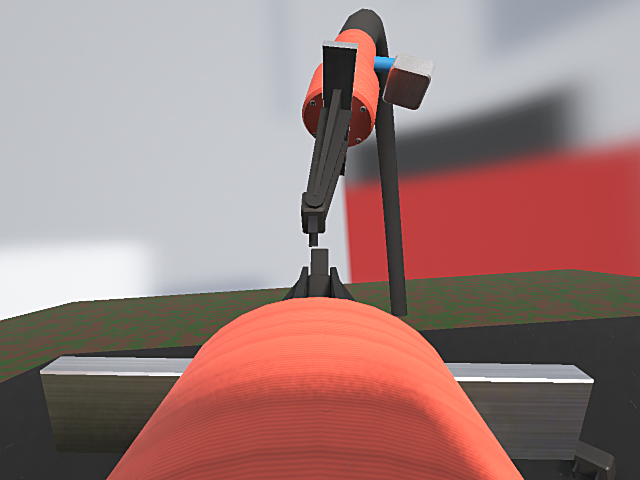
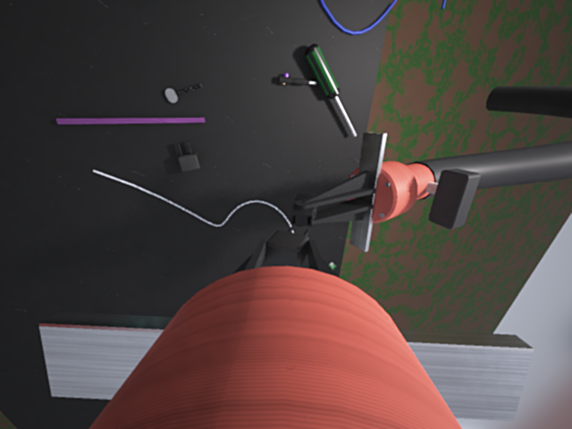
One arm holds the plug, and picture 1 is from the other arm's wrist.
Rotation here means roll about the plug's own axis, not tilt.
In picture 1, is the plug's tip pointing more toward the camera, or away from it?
Toward
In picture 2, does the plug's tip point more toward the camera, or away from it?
Away
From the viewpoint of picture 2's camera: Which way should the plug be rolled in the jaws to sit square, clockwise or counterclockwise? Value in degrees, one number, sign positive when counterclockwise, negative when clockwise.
-0.4
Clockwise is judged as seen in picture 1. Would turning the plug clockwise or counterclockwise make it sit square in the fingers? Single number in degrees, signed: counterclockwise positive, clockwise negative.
+0.4
